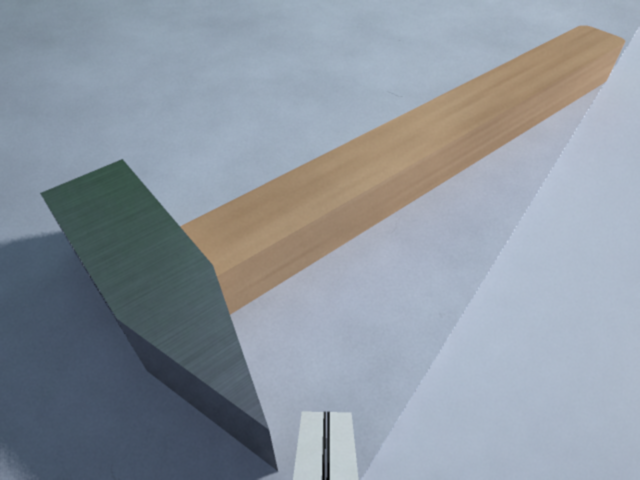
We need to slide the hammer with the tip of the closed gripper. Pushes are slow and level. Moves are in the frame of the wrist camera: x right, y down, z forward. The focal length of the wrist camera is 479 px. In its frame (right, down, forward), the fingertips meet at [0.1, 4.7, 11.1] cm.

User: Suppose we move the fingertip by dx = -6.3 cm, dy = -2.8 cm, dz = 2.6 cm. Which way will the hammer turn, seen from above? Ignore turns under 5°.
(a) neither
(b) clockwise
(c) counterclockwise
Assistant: b

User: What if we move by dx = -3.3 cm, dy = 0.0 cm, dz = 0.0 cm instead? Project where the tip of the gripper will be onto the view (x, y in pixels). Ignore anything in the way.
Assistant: [185, 441]
